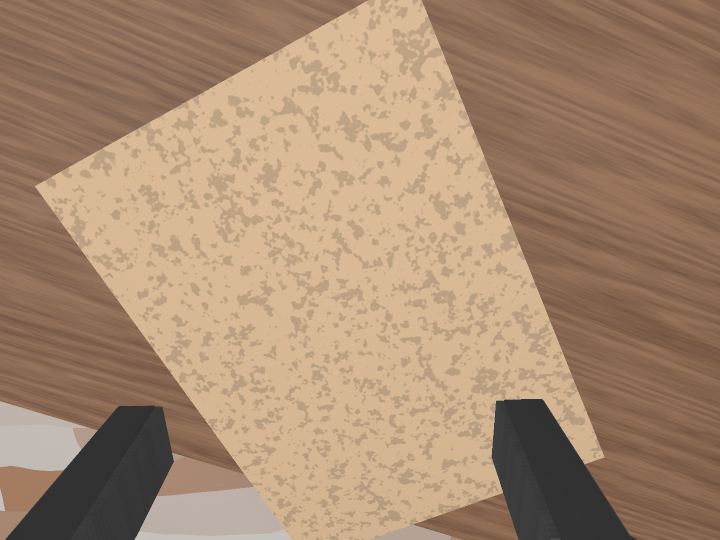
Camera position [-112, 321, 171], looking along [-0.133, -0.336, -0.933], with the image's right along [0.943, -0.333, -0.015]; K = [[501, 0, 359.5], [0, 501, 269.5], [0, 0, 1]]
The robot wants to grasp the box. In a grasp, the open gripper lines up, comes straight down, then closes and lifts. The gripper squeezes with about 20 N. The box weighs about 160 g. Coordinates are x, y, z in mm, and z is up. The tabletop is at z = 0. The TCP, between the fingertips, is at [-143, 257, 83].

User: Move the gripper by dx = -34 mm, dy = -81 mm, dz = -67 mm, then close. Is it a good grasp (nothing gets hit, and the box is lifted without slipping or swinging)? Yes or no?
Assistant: No
